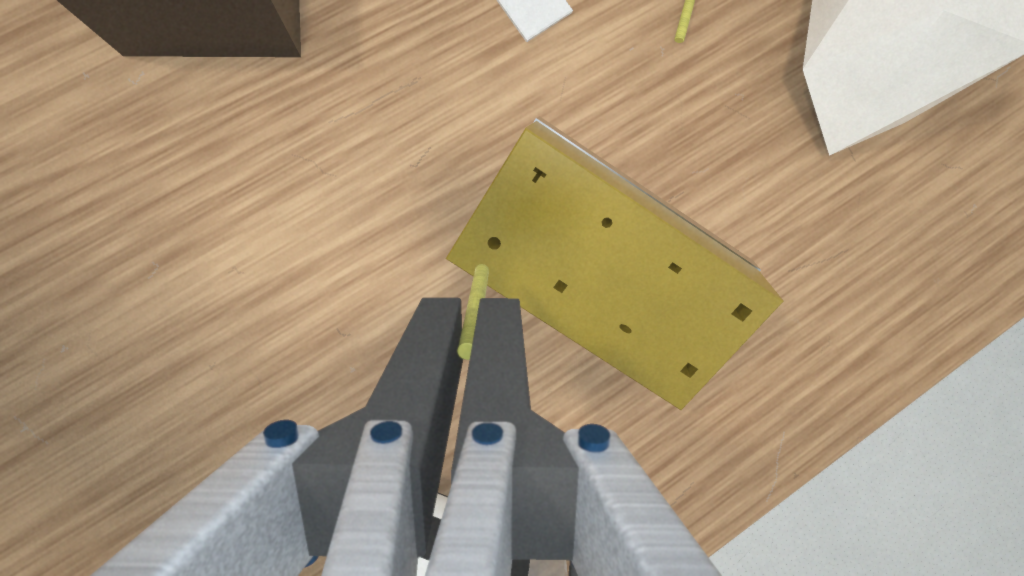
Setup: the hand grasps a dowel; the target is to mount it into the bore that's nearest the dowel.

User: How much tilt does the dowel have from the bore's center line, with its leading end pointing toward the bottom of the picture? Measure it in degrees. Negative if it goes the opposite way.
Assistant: -2
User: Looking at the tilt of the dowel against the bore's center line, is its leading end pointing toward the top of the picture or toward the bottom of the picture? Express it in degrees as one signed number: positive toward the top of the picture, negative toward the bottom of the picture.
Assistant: 2
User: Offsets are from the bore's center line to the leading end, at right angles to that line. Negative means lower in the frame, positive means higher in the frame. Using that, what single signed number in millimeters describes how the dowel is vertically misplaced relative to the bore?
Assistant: -1.2 mm
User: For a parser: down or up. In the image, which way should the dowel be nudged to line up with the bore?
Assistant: up
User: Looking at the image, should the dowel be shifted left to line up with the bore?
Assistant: Yes
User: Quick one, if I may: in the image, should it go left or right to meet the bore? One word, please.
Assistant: left
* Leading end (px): [482, 270]
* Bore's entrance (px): [494, 243]
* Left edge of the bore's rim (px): [487, 243]
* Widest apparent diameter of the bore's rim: 13 px
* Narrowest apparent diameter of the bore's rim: 13 px
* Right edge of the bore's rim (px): [500, 243]
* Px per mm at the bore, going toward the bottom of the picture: 2.8
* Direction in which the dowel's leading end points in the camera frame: [0.02, -0.39, 0.92]
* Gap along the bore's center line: 26.1 mm
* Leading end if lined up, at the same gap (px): [478, 266]
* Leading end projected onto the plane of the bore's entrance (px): [497, 246]
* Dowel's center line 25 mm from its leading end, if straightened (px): [463, 300]
